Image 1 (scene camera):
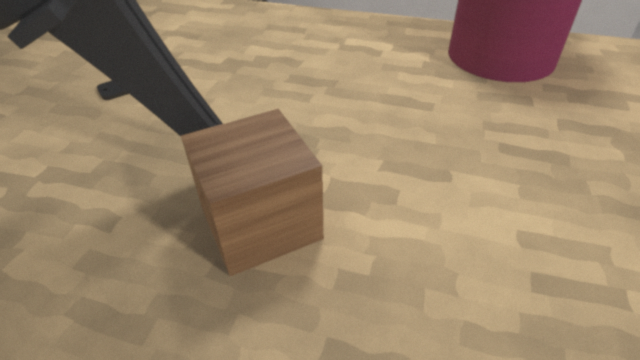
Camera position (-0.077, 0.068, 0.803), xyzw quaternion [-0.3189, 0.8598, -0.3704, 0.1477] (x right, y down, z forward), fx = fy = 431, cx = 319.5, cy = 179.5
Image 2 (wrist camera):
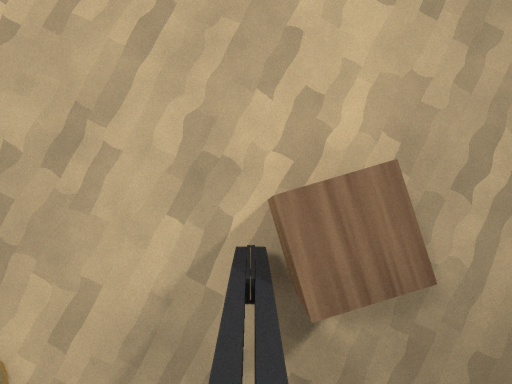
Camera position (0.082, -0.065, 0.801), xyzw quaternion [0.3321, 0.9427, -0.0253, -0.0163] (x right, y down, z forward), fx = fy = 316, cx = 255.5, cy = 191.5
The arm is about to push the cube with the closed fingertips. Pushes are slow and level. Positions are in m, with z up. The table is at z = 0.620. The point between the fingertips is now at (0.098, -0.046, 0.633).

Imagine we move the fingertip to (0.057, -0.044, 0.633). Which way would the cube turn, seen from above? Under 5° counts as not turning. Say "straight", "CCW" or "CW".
CW

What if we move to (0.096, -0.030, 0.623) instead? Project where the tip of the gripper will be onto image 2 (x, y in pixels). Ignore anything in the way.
(272, 274)
